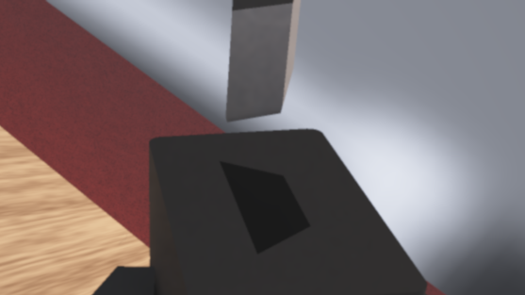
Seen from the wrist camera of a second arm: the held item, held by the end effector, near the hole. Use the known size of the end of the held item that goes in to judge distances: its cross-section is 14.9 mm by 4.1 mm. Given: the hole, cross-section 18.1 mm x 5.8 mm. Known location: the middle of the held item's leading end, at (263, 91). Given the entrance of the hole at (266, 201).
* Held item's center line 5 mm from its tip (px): (268, 33)
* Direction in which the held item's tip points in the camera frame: [0.02, 0.84, 0.55]
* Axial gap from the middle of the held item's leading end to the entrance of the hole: 11.7 mm
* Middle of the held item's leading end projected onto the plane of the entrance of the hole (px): (253, 211)
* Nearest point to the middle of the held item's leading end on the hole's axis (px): (276, 83)

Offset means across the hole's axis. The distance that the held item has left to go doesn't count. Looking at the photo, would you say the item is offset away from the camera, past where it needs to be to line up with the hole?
No

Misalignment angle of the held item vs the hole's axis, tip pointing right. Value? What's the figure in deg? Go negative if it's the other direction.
0

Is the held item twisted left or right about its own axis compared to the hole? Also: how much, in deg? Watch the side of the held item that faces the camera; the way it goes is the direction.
Left, 20°
